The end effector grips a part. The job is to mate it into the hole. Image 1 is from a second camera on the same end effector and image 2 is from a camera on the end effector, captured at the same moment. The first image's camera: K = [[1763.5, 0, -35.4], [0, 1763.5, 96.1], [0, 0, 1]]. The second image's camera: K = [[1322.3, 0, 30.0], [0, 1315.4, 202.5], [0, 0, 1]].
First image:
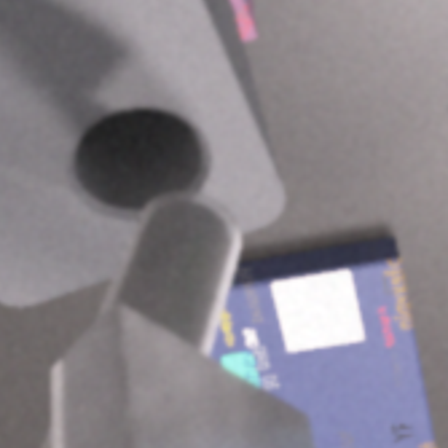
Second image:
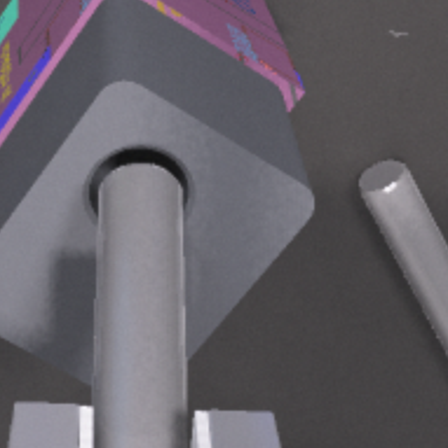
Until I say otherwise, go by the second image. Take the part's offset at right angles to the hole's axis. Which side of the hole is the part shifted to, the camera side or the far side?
The camera side, 5.9 mm.
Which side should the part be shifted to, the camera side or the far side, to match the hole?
The far side, 5.9 mm.
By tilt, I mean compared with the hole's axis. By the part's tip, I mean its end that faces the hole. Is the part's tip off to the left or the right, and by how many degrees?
The right, 2°
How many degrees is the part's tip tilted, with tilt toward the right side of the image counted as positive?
2°
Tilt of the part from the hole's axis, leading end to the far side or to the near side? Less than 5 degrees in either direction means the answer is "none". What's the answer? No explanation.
near side
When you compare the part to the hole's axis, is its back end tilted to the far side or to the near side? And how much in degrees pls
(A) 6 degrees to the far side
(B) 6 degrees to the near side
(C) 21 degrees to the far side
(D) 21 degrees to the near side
C
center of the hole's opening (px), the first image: (138, 164)
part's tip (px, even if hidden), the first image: (189, 233)
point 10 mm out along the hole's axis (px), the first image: (147, 219)
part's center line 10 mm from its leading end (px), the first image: (174, 274)
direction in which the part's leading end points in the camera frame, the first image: [0.27, -0.37, 0.89]
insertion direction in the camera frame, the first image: [-0.02, -0.58, 0.81]
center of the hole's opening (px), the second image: (138, 195)
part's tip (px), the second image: (140, 188)
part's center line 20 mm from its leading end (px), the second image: (139, 299)
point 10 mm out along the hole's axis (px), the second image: (140, 227)
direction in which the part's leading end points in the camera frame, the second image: [0.06, -0.76, 0.65]
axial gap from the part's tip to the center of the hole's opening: 9.0 mm
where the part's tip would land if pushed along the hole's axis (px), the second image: (138, 160)
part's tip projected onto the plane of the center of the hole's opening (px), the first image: (179, 184)
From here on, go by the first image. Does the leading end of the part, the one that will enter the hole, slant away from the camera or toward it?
away
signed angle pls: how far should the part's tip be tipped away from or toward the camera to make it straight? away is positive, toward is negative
-16°
